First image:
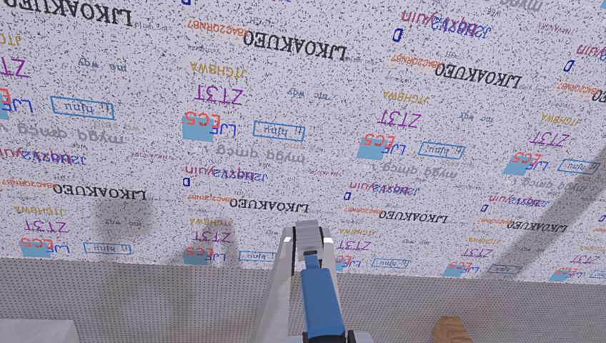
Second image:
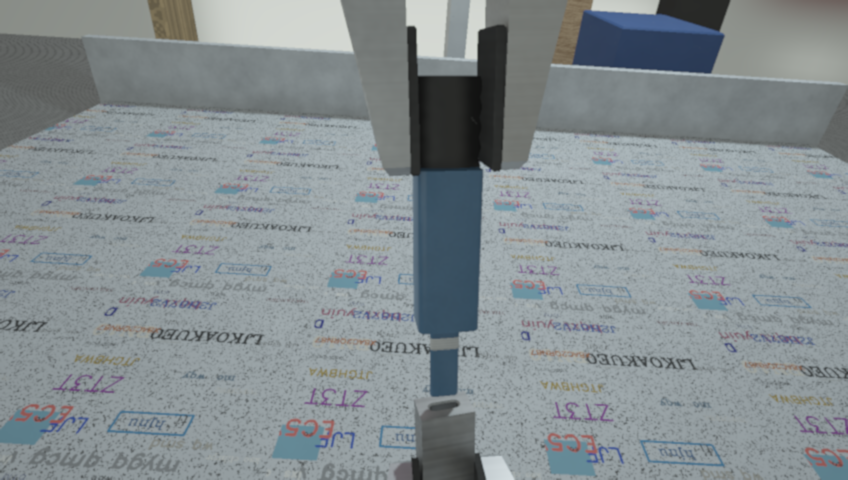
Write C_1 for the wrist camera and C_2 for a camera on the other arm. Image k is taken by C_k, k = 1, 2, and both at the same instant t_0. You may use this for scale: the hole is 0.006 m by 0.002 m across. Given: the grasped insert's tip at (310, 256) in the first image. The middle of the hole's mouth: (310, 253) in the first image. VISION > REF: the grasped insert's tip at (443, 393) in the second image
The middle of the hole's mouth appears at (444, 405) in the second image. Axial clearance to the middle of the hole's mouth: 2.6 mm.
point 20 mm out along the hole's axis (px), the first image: (314, 283)
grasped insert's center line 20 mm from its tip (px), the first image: (316, 286)
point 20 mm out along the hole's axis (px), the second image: (443, 314)
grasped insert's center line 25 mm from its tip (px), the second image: (445, 274)
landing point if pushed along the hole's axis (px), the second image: (443, 405)
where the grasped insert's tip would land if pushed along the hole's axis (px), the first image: (310, 253)

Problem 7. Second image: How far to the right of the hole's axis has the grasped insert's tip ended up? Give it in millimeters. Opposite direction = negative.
0.0

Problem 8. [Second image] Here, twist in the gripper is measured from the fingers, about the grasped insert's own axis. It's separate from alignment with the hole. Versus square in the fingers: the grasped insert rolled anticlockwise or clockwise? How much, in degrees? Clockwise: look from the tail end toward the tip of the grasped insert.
0°

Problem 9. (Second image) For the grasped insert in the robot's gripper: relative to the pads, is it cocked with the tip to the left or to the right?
left

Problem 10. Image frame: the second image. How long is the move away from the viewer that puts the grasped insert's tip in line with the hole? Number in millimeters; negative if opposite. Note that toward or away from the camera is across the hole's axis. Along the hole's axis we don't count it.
0.0

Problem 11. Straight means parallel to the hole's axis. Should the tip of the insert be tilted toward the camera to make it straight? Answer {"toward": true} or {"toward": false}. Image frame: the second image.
{"toward": false}

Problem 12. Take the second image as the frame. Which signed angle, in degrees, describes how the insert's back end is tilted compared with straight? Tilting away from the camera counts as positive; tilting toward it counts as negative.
+2°

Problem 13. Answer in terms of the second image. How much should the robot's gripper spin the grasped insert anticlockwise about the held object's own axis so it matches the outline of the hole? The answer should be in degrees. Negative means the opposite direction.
+5
